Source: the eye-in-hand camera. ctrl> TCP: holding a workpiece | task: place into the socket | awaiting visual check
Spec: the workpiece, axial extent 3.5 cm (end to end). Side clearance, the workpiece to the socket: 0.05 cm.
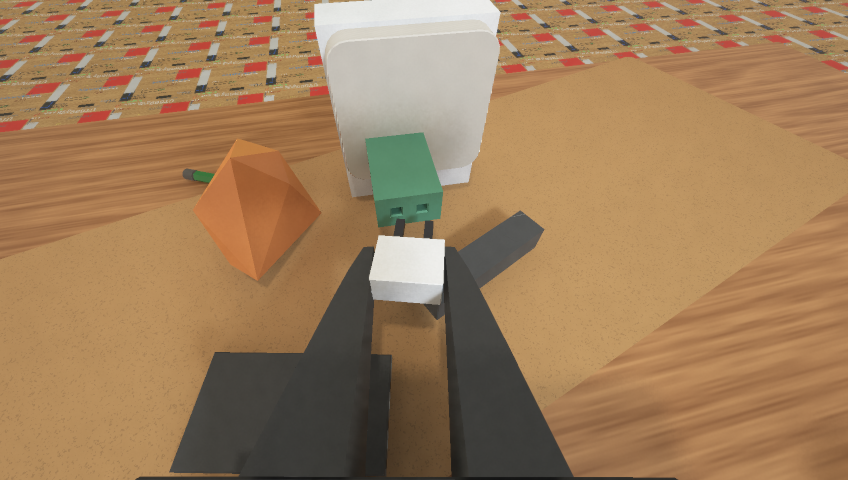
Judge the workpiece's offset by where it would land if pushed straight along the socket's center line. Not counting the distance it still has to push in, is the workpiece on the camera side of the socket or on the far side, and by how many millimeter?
On the camera side, 5.8 mm.

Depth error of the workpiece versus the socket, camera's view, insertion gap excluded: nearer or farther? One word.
nearer

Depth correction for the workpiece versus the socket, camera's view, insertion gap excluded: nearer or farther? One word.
farther

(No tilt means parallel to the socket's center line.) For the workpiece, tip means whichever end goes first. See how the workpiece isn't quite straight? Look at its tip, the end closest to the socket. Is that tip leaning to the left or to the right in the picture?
Right

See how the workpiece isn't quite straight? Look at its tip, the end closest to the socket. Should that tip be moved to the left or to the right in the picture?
Left

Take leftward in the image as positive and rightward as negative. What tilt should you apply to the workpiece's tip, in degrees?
15°

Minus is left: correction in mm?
-1.1 mm

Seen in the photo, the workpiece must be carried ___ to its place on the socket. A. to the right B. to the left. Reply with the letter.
B

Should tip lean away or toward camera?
toward

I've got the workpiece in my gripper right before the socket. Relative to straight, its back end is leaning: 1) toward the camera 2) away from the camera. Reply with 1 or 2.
1
